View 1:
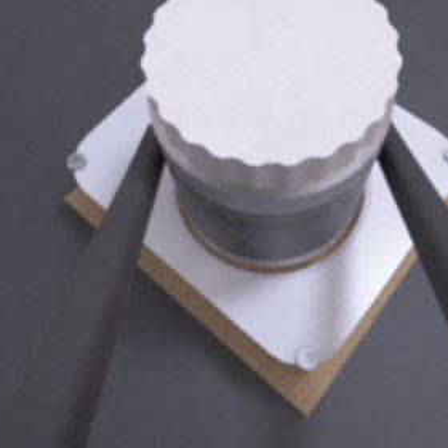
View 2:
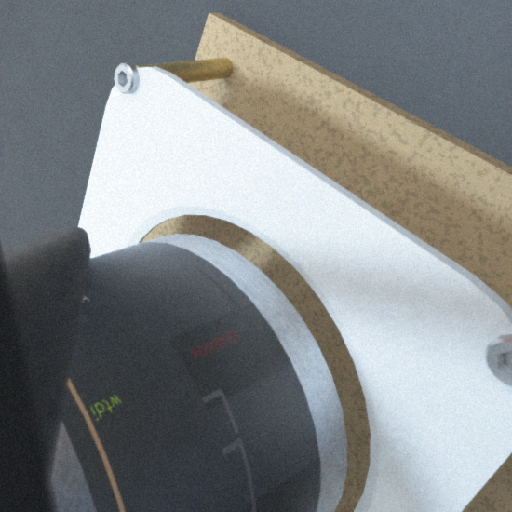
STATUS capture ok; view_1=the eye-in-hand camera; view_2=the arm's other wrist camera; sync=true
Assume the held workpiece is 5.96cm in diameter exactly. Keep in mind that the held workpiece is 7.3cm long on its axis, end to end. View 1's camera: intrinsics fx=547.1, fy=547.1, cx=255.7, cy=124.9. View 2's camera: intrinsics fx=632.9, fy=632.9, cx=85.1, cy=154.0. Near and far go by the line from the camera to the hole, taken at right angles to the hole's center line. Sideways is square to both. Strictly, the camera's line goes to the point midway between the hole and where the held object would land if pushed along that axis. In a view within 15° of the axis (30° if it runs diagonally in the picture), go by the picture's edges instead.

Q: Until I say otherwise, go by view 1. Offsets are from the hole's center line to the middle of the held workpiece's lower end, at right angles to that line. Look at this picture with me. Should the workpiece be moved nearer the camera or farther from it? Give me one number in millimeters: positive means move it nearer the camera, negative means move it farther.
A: -1.6 mm
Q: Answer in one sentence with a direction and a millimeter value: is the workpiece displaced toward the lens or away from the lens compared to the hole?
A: It is displaced 1.6 mm toward the lens.
